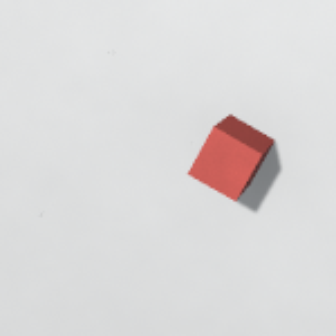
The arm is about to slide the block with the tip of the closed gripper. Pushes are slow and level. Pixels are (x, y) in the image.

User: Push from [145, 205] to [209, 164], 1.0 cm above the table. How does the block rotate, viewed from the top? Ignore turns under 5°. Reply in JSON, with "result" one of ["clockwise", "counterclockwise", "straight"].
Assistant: {"result": "clockwise"}
